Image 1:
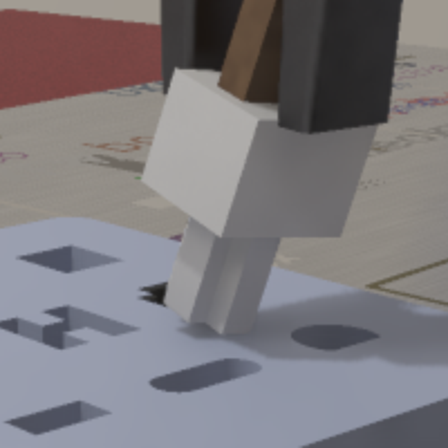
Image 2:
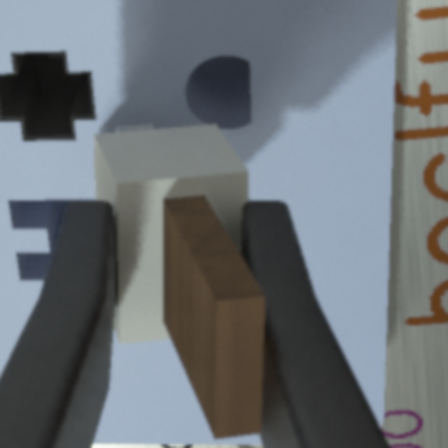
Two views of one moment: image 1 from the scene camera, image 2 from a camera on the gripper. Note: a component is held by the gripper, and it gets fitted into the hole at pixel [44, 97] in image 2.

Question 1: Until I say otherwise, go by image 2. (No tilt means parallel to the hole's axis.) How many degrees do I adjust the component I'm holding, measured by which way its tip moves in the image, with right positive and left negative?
13.8°
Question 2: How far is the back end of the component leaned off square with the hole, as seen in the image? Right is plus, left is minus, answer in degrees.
13.8°
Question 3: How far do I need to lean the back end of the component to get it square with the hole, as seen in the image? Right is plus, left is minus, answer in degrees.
-13.8°
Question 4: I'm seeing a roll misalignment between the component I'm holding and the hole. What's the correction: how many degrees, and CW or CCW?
4.1° CCW
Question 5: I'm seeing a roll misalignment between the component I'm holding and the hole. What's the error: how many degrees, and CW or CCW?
4.1° CW
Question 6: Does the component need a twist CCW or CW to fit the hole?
It needs a 4.1° twist CCW.
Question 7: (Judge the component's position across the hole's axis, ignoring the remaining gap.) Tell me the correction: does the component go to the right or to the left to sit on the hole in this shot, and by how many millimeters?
To the left, 16 millimeters
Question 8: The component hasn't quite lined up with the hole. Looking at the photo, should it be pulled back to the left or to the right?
It should be pulled back to the left.
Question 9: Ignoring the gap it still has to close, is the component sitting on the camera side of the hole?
No
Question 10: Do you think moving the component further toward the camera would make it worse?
No
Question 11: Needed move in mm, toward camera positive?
6 mm
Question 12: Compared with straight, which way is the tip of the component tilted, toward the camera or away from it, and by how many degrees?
Away from the camera, 12.1°
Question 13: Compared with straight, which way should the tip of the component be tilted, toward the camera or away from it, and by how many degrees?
Toward the camera, 12.1°
